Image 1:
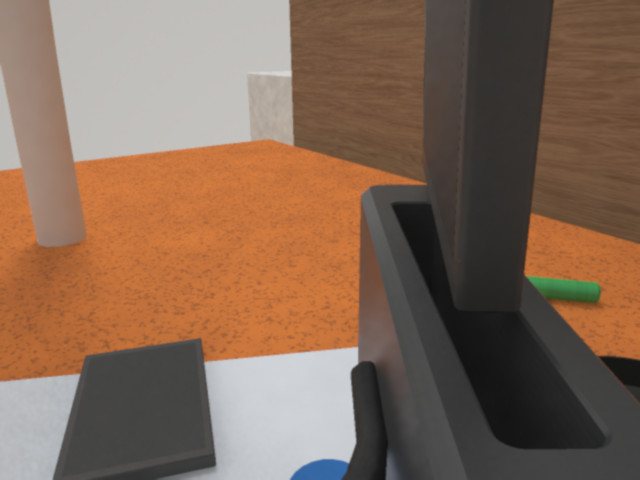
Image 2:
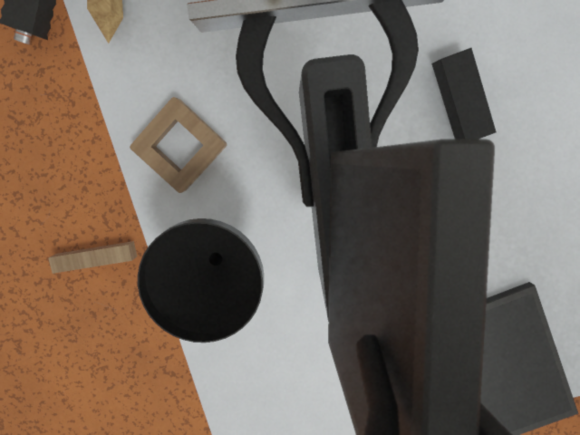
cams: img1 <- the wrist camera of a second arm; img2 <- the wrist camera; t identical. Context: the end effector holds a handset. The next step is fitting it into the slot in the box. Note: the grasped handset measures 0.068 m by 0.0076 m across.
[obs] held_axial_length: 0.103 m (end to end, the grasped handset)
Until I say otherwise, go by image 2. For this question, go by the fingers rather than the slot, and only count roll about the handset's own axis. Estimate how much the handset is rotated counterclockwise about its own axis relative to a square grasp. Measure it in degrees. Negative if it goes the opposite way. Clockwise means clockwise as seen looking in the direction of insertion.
-0.8
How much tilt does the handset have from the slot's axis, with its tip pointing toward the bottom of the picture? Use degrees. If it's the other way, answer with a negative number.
2.9
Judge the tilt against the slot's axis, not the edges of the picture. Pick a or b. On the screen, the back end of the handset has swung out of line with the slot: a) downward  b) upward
b
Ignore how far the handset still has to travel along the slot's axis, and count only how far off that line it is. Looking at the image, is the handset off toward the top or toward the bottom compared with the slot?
It's off toward the bottom of the image.
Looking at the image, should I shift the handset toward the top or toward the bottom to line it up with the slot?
Shift it toward the top of the image.
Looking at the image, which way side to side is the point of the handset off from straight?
Left
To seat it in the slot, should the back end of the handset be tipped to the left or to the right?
left
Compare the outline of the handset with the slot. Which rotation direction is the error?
Clockwise
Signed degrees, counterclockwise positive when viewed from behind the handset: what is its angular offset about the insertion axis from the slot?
-6.9
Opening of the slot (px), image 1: [453, 269]
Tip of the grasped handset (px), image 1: [454, 214]
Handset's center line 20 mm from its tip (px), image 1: [460, 99]
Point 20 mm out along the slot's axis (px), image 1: [466, 129]
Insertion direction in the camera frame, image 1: [0.01, 0.94, 0.35]
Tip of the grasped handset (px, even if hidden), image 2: [339, 250]
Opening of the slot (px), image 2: [347, 192]
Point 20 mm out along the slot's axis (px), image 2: [355, 200]
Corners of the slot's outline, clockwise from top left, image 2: [323, 90], [351, 87], [369, 287], [343, 290]
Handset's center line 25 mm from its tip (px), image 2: [352, 267]
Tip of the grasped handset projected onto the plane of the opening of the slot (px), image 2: [339, 249]
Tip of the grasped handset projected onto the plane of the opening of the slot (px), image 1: [453, 225]
